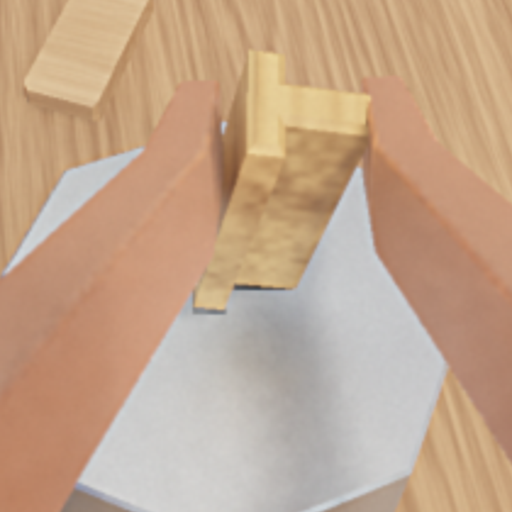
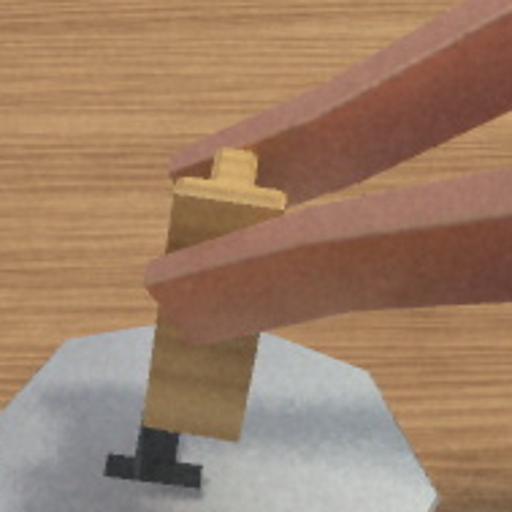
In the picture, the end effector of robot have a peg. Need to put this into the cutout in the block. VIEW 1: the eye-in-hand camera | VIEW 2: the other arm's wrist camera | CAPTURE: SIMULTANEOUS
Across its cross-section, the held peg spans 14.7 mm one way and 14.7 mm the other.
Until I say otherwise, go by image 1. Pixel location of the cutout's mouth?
(242, 271)
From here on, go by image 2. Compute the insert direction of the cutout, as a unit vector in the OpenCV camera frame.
[0.05, 0.73, 0.68]
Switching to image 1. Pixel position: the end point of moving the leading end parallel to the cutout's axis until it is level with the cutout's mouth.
(242, 302)
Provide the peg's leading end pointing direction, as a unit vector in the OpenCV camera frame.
[-0.22, 0.54, 0.81]
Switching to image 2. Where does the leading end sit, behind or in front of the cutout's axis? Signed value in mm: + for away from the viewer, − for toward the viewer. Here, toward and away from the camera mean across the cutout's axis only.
-0.5
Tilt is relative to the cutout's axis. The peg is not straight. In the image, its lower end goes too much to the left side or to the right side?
left
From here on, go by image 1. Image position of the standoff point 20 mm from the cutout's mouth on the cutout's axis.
(247, 196)
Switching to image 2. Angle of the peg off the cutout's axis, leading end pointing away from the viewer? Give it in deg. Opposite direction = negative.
-8
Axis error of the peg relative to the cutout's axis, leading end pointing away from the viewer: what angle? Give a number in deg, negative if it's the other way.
-8
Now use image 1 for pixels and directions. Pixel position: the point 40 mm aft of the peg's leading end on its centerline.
(308, 111)
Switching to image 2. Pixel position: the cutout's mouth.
(157, 446)
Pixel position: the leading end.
(194, 409)
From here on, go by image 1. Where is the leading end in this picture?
(244, 268)
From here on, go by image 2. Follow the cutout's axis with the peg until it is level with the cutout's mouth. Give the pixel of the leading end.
(191, 451)
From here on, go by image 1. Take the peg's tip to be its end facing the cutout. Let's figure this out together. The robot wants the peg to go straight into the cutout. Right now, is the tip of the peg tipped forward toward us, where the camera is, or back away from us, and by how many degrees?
Back away from us, 3 degrees.
